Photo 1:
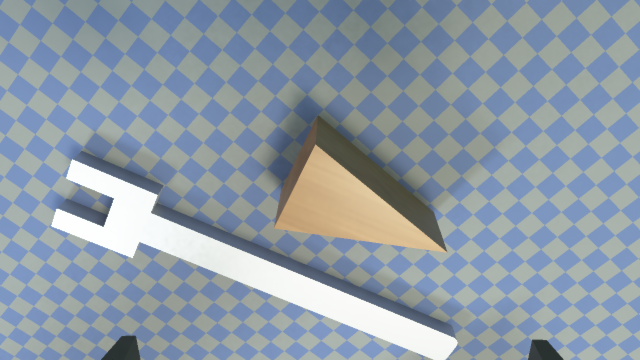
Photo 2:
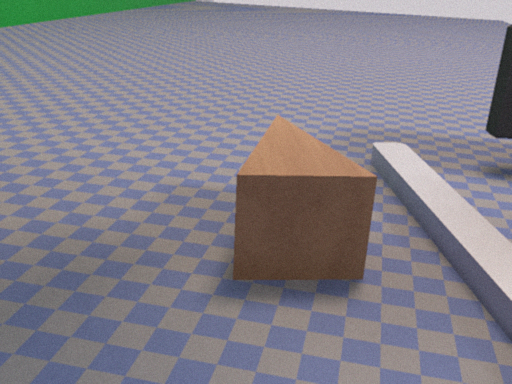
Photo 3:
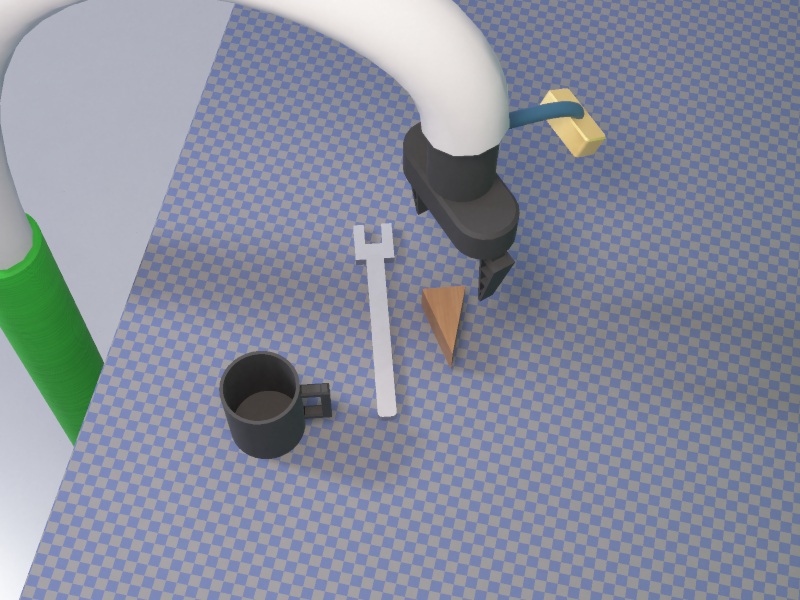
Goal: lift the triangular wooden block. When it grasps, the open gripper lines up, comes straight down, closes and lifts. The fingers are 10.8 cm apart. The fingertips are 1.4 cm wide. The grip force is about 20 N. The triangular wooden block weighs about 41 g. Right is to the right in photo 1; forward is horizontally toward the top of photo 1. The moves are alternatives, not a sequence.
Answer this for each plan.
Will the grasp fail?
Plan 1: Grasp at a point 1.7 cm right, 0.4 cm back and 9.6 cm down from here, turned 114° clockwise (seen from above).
Yes.
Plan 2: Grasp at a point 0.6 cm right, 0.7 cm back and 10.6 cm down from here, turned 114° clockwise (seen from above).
No.
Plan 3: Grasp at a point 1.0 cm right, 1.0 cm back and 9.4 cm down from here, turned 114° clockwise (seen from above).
Yes.
